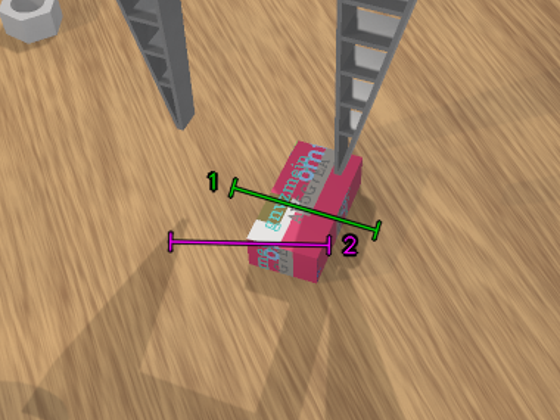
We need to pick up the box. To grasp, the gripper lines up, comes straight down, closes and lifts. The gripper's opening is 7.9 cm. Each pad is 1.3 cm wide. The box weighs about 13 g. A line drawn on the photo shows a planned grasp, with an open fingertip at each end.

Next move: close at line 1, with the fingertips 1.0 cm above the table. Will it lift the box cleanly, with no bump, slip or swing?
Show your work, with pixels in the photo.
Open fingertips: [233, 187] and [376, 230]
Way in: clear.
The fingers overlap it by 1.0 cm from their tips.
Width at the pads: 3.5 cm
Once gripped, the pads press on it head-on.
Weight: about 13 g
Center of mass: [306, 209], 0.1 cm horizontally from the middle of where it's gripped
The pads can hold that.
Answer: Yes.
